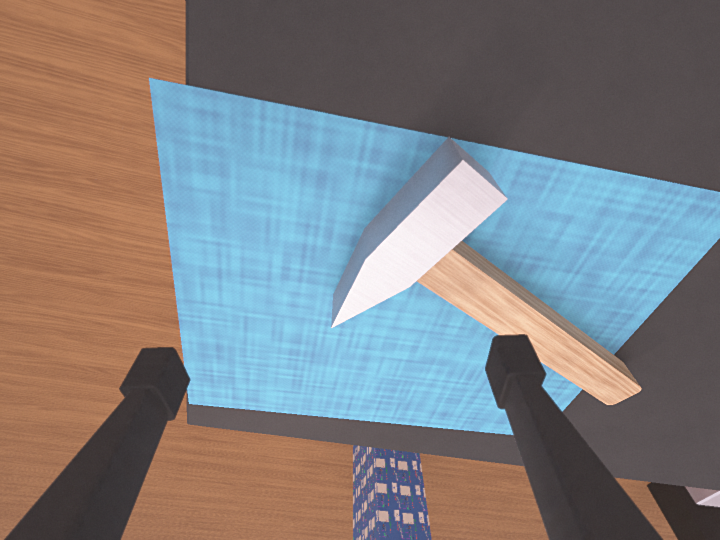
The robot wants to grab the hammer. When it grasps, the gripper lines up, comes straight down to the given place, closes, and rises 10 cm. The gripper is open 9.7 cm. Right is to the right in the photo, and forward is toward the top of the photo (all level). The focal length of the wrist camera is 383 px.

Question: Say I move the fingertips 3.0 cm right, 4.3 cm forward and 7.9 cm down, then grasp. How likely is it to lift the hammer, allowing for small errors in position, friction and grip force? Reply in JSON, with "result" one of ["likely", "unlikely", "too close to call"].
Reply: {"result": "unlikely"}

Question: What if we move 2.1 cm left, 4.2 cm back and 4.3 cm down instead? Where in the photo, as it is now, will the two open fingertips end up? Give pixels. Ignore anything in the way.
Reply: [194, 349] and [399, 342]

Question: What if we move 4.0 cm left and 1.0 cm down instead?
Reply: [76, 341] and [362, 331]
